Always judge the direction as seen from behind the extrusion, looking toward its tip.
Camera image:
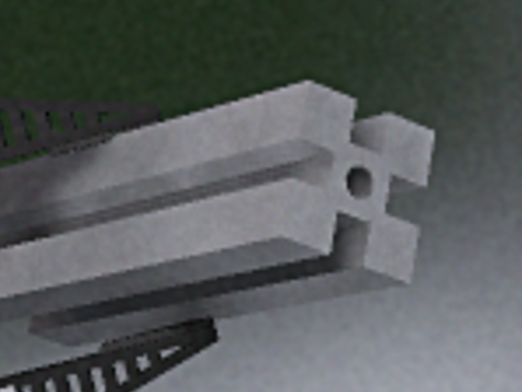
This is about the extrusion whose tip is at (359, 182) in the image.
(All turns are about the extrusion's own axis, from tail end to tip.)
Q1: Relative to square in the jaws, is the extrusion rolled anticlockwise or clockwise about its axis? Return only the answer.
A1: Anticlockwise
